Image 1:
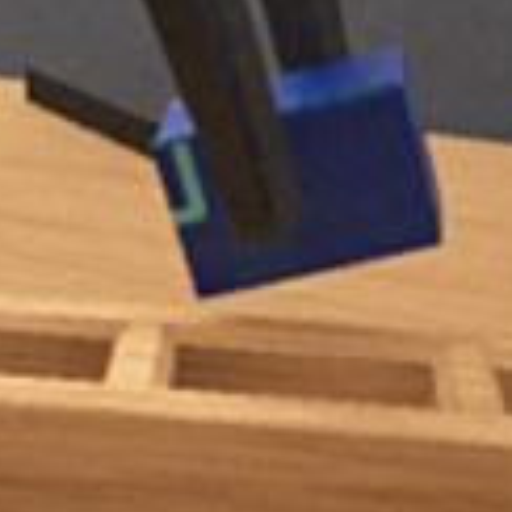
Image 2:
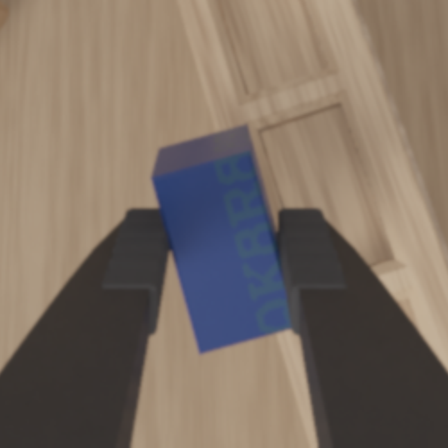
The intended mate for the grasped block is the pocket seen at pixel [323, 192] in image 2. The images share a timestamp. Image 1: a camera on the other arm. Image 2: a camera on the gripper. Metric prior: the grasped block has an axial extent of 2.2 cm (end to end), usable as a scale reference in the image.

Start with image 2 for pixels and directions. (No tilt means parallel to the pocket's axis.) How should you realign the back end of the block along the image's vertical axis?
Tilt it up
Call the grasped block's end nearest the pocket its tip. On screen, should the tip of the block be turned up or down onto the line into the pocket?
down
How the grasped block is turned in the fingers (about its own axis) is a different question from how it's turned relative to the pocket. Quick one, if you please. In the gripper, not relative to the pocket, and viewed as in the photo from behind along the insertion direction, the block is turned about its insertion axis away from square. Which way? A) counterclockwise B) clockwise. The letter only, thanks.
A
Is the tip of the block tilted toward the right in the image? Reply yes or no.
no
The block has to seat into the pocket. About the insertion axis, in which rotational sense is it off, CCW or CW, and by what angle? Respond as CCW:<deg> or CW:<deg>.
CW:3
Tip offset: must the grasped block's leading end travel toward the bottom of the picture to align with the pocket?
No
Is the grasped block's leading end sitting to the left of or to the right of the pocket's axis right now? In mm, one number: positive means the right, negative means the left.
-19.2
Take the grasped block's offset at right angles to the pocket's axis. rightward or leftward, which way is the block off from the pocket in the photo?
leftward
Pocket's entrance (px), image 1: [304, 365]
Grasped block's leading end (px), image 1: [322, 250]
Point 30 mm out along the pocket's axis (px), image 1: [323, 130]
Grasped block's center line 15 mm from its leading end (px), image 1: [292, 145]
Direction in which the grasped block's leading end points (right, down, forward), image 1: [0.30, 0.90, 0.30]
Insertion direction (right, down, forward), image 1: [-0.03, 0.95, 0.32]
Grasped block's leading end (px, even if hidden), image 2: [224, 213]
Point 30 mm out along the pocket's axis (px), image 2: [315, 188]
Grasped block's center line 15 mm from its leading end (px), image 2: [224, 239]
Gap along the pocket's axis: 8.8 mm
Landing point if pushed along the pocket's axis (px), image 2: [230, 213]
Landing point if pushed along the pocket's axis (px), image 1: [316, 313]
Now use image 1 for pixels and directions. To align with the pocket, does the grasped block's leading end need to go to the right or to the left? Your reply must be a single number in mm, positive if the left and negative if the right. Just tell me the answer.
1.1
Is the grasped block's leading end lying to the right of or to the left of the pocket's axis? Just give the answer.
Right
